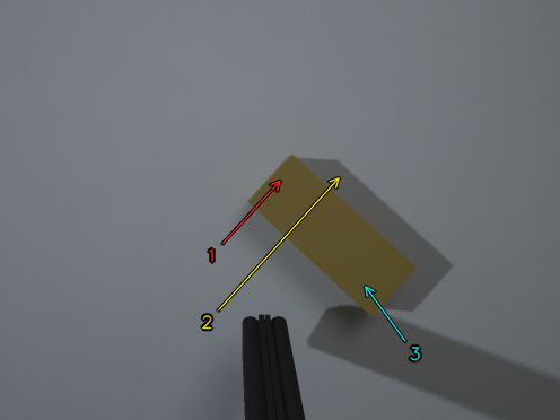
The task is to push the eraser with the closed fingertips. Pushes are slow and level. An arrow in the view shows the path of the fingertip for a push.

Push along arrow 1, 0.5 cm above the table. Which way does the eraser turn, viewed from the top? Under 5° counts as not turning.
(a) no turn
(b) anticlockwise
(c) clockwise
c
